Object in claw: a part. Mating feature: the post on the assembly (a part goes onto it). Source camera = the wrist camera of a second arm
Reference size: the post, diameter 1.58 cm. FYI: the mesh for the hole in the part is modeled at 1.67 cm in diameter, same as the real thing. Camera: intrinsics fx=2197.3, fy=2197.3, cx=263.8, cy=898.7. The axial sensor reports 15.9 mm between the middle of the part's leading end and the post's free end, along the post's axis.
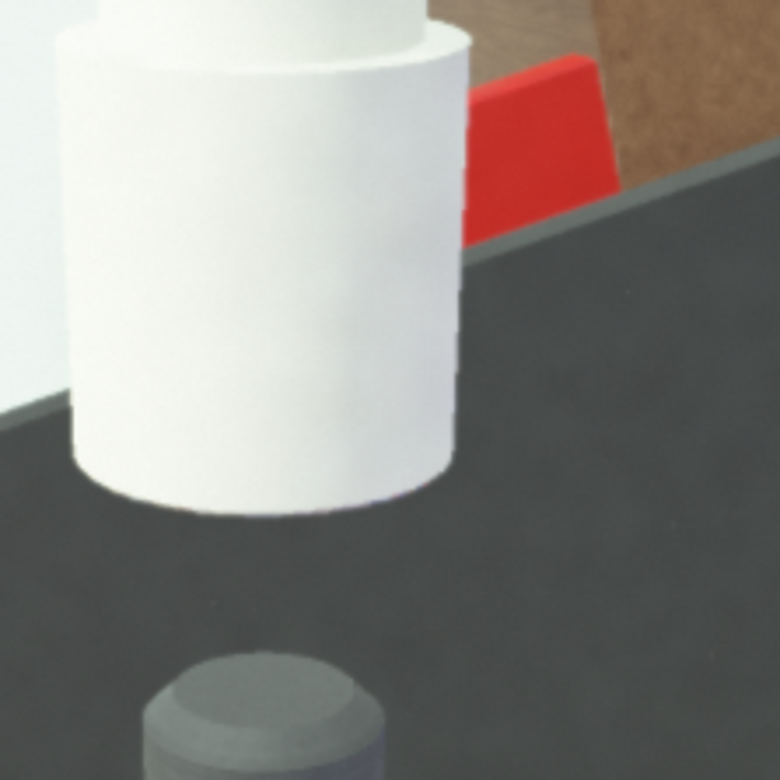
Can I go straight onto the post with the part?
Yes. It's lined up and straight, so slide it straight on.
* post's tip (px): [263, 689]
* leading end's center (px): [263, 451]
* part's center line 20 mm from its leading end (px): [262, 110]
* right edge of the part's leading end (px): [451, 451]
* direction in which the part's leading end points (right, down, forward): [0.00, 0.87, 0.50]
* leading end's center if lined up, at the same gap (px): [262, 451]
